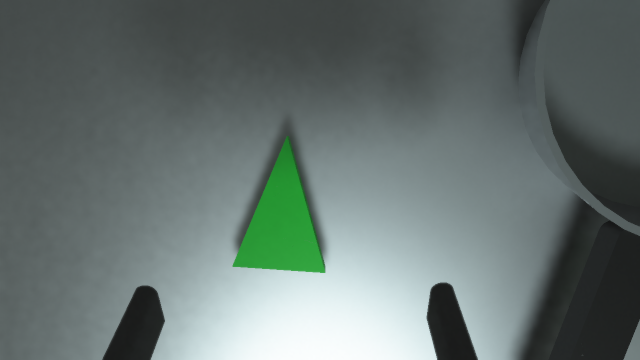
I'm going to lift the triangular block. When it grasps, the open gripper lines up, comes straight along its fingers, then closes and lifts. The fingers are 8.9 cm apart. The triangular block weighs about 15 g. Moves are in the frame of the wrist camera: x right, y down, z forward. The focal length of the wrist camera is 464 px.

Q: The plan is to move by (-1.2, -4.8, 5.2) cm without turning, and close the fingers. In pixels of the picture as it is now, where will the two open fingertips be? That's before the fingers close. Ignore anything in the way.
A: (175, 166) and (374, 164)

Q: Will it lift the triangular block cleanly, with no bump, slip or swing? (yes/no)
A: no
